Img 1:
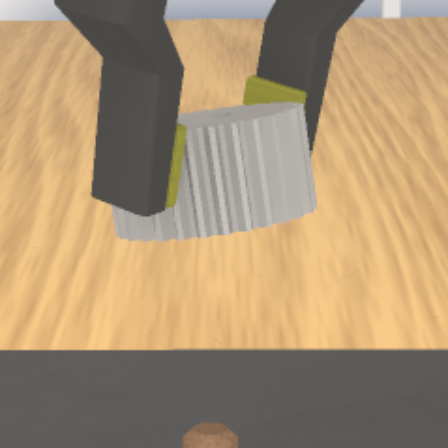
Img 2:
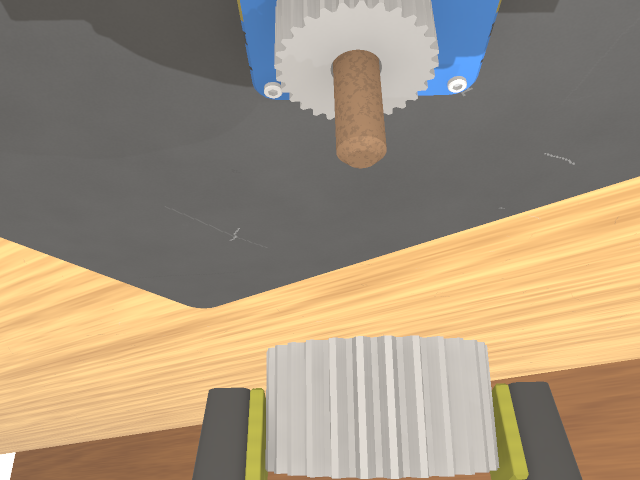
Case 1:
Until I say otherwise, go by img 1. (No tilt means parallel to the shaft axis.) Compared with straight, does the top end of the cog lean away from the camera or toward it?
away
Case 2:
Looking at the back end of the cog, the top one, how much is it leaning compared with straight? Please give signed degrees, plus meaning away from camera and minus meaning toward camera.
+6°
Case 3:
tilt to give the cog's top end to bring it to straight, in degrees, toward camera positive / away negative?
+6°
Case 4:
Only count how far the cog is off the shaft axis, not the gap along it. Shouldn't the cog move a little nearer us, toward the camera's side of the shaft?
No
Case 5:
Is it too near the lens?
Yes
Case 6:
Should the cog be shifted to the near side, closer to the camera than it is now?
No
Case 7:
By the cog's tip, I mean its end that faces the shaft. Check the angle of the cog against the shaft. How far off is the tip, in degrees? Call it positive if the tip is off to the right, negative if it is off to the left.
+8°
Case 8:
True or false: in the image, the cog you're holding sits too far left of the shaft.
False
